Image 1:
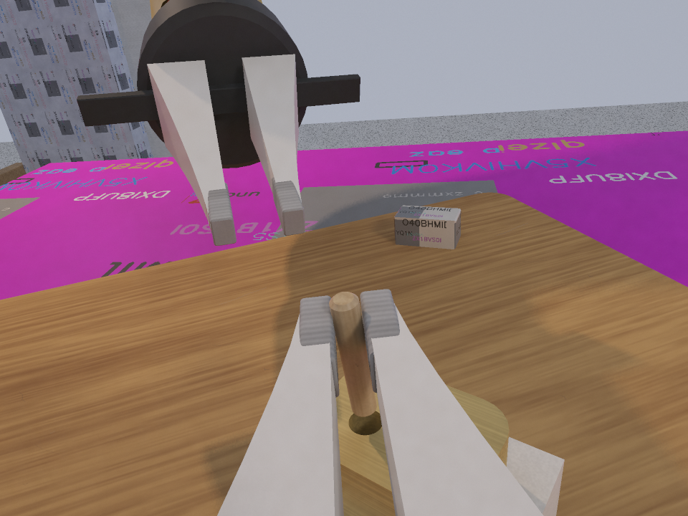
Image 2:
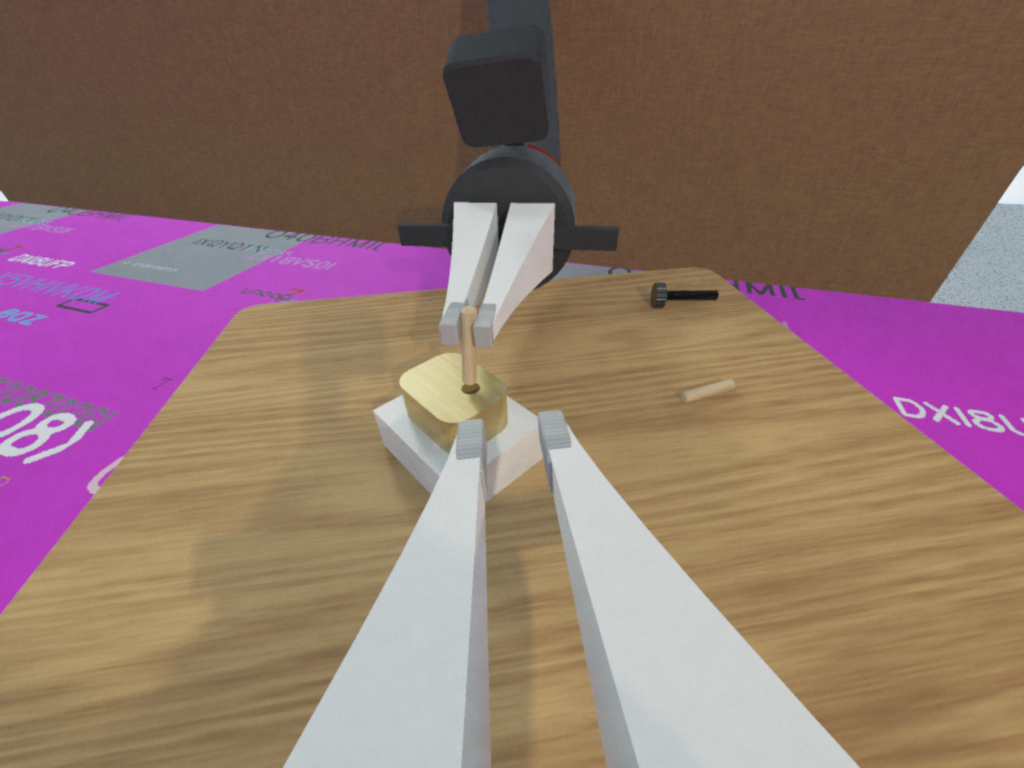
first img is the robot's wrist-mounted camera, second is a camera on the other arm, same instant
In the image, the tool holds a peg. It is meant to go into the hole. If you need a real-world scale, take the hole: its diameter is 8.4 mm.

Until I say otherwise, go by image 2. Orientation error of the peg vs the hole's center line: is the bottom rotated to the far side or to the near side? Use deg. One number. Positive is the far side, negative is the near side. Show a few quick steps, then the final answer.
If it were straight, the peg would be seen about 52° from end-on
It's seen about 56° from end-on
Its top leans 56 - 52 = 4° to the far side, so its bottom points to the near side
So: -4
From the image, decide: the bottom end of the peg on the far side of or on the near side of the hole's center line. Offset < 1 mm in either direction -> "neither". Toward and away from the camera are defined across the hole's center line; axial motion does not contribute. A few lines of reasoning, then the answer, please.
Image 2: bottom at (469, 382), hole at (470, 388)
Image 1: bottom at (364, 408), hole at (365, 421)
Let g be the gap along the axis, d the offset away from image 2's camera, and s the offset to the right in image 2
s ≈ -0.2 mm
In image 2 it looks 2.4 mm out along the axis: 0.78 g + 0.63 d = 2.4
In image 1 it looks 3.0 mm out along the axis: 0.7 g - 0.68 d - 0.21 s = 3.0
Solving: g = 3.6 mm, d = -0.6 mm
So: neither
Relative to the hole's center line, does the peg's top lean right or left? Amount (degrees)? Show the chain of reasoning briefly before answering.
Bottom at (469, 382)
30 mm back along its center line: (468, 317)
If it were straight, that would be at (462, 320)
The difference has a component of 6.9 px right
At about 2.64 px/mm, that's 6.9 / 2.64 = 2.6 mm
Its top leans asin(2.6 / 30) = 5° that way, so its bottom points left
So: Right, 5°
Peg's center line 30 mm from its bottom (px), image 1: (346, 312)
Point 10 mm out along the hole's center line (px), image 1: (362, 390)
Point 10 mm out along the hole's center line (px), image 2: (468, 369)
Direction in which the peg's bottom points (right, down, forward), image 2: [-0.05, 0.83, 0.55]
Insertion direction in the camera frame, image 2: [0.02, 0.78, 0.63]
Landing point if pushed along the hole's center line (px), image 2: (470, 389)
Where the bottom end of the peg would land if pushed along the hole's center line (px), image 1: (365, 419)
